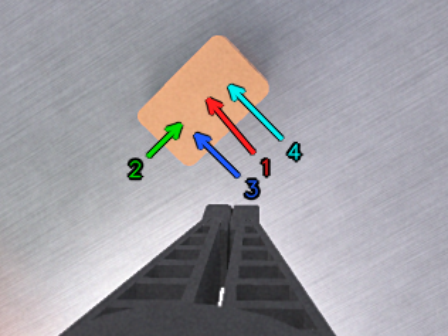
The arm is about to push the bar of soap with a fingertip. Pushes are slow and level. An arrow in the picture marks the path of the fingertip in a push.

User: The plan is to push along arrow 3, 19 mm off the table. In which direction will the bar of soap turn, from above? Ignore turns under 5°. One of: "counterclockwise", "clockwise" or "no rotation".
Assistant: clockwise
